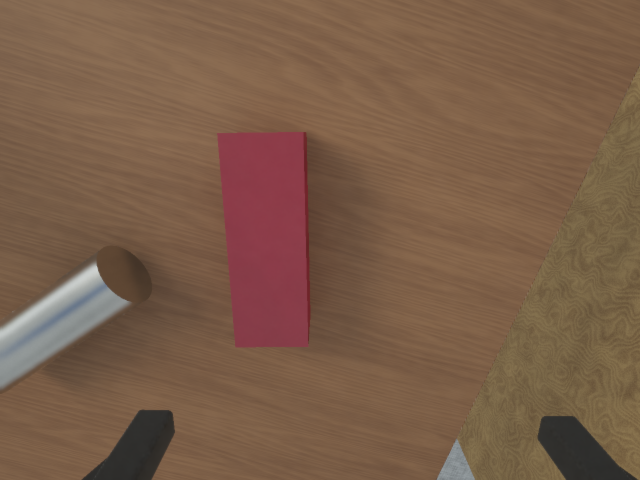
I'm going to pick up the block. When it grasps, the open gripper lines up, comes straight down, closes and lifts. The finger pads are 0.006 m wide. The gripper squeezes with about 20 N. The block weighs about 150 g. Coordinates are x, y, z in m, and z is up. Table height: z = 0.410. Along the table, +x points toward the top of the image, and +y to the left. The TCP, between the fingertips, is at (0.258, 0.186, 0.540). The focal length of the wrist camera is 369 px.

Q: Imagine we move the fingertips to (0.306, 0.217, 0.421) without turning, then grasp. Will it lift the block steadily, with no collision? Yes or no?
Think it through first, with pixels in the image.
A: Open fingertips: (192, 188) and (375, 190)
Their height above the table: 0.011 m
Way in: clear.
The fingers overlap it by 0.024 m from their tips.
Width at the pads: 0.040 m
Once gripped, the pads press on it head-on.
Weight: about 150 g
Center of mass: (271, 239), 0.027 m horizontally from the middle of where it's gripped
The pads can hold that.
Answer: Yes
